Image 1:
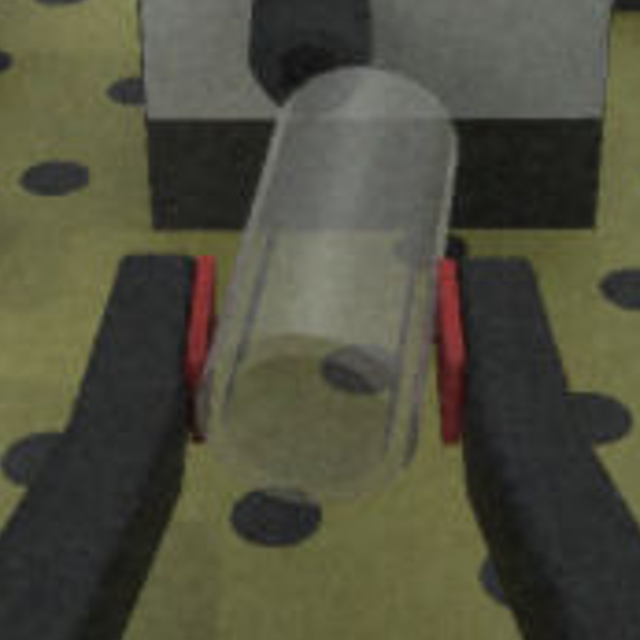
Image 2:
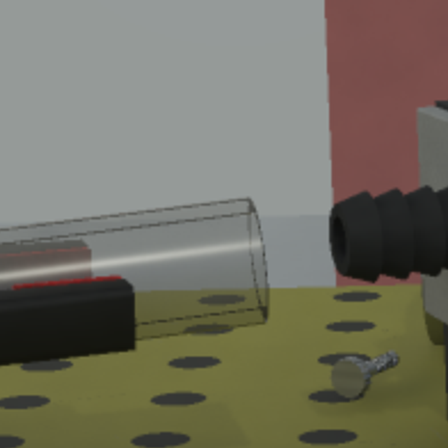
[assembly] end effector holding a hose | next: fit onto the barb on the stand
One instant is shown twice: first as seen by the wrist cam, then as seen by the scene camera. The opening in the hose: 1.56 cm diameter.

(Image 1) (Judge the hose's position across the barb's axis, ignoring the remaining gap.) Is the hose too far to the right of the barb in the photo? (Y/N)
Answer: Y
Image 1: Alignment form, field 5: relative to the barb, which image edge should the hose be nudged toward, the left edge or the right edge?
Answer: Left edge
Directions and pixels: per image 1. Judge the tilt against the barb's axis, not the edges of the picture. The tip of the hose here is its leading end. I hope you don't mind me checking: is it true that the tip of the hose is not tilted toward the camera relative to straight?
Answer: No
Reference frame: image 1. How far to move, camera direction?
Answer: 0.8 mm toward the camera.
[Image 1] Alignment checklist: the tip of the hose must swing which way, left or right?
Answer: left
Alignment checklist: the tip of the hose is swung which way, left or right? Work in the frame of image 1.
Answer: right
